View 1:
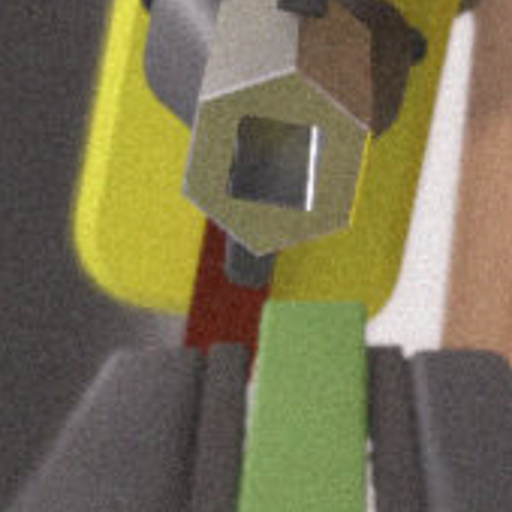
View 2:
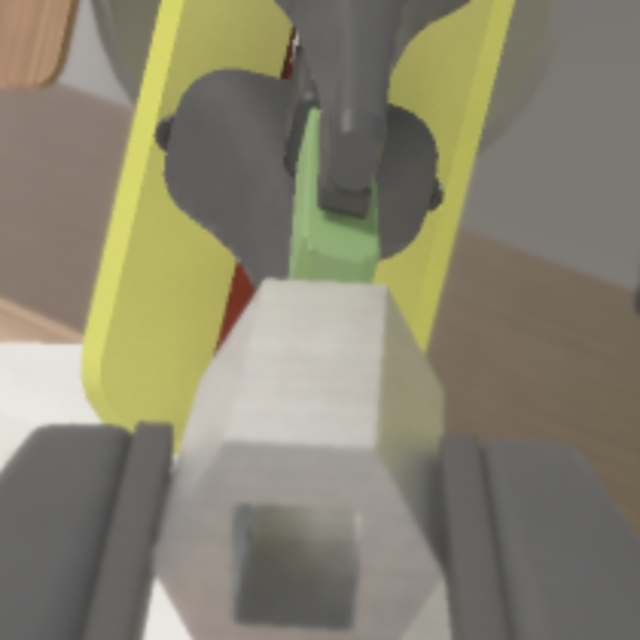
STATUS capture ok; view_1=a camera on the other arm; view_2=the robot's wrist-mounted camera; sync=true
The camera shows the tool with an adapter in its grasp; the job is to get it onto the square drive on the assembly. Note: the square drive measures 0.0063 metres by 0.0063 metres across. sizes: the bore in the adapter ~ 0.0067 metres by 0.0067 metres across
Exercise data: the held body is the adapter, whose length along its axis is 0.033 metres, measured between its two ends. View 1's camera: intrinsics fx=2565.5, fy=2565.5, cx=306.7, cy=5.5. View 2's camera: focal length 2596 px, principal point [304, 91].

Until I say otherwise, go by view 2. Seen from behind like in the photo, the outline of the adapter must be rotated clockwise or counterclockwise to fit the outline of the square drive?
clockwise

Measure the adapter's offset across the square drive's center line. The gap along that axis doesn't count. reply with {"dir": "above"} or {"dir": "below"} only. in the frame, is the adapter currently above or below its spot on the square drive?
{"dir": "above"}

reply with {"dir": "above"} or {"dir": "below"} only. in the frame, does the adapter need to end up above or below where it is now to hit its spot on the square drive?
{"dir": "below"}

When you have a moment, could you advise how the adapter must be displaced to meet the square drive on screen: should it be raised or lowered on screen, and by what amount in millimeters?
Lowered, 3.9 mm

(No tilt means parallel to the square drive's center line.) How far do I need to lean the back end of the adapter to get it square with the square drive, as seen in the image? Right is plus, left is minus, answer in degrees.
2°

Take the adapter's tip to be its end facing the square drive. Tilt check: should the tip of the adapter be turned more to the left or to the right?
left

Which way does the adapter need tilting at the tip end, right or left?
Left

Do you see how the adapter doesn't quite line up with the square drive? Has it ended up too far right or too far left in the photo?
It's ended up too far left.
